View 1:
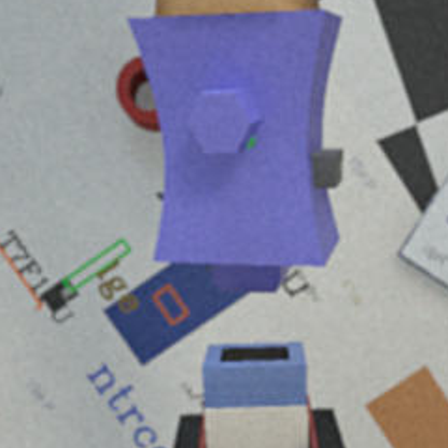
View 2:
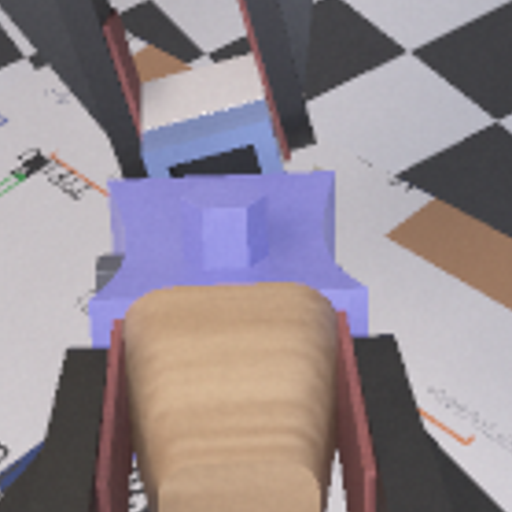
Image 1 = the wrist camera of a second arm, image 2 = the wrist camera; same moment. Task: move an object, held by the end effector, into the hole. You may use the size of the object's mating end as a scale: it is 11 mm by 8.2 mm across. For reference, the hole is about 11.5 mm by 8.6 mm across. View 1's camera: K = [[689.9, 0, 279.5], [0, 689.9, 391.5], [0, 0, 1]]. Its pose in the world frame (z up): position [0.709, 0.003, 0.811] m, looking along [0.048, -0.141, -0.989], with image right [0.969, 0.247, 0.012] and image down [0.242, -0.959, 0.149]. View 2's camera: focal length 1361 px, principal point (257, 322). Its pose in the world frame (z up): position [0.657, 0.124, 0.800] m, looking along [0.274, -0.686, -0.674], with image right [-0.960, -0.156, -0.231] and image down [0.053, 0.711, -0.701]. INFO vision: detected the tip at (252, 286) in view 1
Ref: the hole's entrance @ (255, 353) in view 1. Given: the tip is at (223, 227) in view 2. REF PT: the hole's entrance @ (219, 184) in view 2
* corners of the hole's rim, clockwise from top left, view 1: (222, 347), (288, 346), (289, 360), (219, 362)
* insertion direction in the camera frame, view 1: [0.02, 0.94, 0.33]
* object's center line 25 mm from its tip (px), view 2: (228, 316)
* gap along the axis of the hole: 11.4 mm
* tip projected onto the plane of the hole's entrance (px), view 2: (219, 185)
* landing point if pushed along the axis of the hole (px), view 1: (255, 353)
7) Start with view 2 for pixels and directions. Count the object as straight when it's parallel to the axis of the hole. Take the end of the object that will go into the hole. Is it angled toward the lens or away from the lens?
Away from the lens
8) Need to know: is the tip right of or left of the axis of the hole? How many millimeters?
0.0 mm
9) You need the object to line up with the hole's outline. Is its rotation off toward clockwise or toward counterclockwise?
It's off toward clockwise.
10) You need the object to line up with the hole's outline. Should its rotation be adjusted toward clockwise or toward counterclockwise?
It should be adjusted toward counterclockwise.
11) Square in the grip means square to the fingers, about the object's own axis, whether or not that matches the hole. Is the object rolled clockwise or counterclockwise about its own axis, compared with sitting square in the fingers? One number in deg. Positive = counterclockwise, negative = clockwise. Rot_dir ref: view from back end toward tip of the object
0
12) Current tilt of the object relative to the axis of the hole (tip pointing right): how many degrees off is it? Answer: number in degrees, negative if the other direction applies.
+1
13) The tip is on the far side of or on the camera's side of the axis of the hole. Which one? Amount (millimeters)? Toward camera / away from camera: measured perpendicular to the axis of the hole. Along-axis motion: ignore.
0.1 mm to the far side
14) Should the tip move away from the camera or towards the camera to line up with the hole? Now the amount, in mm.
0.1 mm towards
